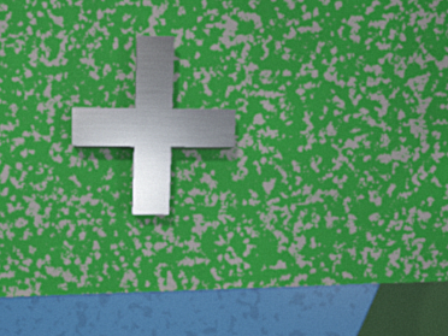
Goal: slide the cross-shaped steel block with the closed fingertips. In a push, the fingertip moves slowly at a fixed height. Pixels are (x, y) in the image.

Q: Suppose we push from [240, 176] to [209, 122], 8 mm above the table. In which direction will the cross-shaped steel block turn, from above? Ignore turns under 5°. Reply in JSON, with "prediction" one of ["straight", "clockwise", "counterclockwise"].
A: {"prediction": "counterclockwise"}

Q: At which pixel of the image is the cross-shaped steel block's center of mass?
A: [152, 129]

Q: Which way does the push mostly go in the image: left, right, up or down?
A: up
